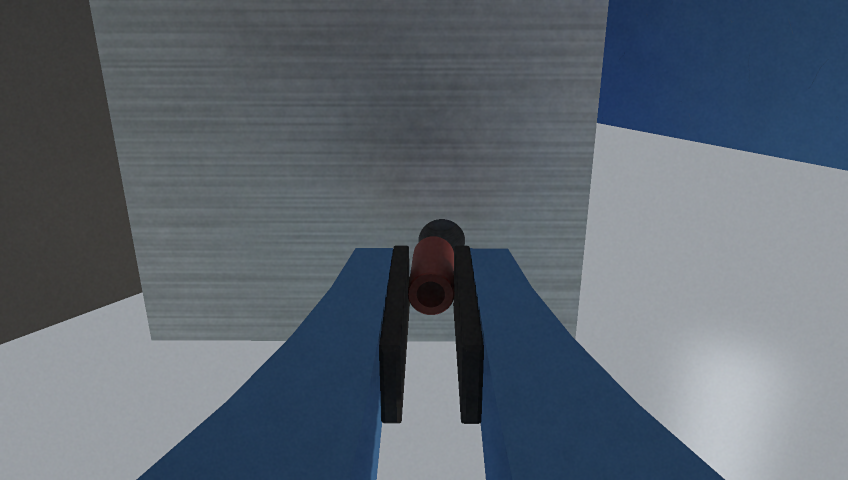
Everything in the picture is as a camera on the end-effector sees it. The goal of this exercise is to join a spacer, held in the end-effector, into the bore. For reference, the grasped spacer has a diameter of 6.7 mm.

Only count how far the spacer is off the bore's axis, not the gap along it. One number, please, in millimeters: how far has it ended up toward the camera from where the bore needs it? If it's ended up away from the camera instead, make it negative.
+3.2 mm
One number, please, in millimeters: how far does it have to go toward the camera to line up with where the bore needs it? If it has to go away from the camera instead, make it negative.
-3.2 mm
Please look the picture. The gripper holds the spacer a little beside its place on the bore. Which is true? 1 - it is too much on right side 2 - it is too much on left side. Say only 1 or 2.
2
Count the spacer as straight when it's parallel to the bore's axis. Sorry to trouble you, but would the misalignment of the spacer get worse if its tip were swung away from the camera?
Yes
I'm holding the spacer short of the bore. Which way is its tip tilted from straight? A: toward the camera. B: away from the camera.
B
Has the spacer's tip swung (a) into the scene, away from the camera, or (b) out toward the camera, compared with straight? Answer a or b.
a
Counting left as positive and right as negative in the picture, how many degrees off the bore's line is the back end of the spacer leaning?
2°
